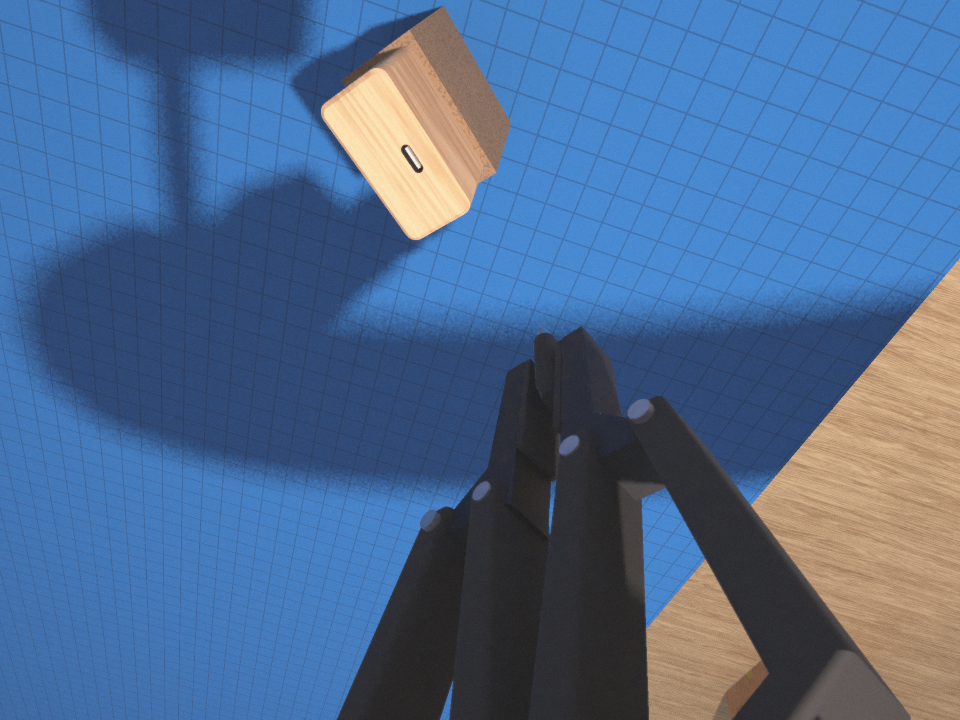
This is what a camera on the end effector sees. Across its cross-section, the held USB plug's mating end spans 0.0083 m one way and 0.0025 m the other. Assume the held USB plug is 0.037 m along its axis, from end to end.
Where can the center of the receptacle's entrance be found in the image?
(412, 158)
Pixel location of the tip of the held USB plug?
(549, 338)
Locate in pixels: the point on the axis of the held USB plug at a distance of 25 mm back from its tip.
(554, 379)
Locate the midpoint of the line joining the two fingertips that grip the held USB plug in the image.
(558, 366)
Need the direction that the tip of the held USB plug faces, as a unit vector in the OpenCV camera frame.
[0.05, -0.44, 0.90]
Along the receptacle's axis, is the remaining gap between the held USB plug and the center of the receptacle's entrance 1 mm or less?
No
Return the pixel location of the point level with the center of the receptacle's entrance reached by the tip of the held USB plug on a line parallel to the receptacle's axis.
(551, 295)
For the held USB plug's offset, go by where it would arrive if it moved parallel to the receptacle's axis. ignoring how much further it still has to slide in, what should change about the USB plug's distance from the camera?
make it closer
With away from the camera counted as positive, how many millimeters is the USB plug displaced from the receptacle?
30.2 mm
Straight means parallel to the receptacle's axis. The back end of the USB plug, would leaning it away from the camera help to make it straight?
Yes
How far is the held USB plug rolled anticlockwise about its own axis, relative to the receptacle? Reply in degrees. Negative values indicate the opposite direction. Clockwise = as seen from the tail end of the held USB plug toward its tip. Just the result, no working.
+8
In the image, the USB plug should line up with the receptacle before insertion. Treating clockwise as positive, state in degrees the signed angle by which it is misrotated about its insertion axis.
-8°
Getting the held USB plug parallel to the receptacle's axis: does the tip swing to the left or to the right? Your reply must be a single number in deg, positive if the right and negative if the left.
+1
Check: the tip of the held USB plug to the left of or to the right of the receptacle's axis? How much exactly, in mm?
Right, 50.7 mm
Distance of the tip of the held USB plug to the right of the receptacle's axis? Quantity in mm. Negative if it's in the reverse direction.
+50.7
